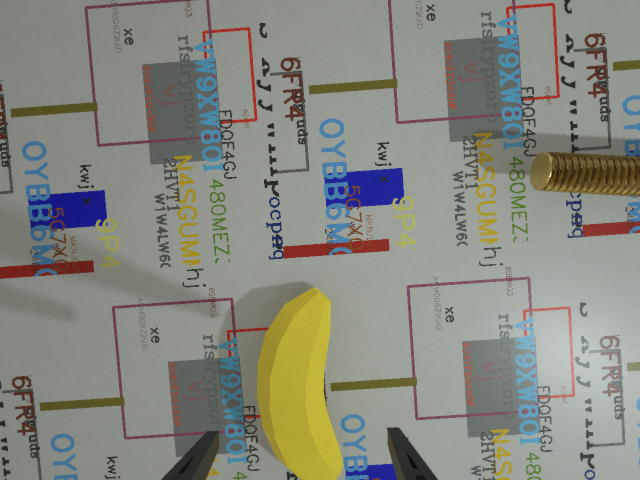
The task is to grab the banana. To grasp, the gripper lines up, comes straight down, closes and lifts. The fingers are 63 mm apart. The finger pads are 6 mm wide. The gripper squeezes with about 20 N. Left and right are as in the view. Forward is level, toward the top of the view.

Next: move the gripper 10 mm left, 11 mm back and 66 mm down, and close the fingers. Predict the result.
It's held firmly, and lifts cleanly.
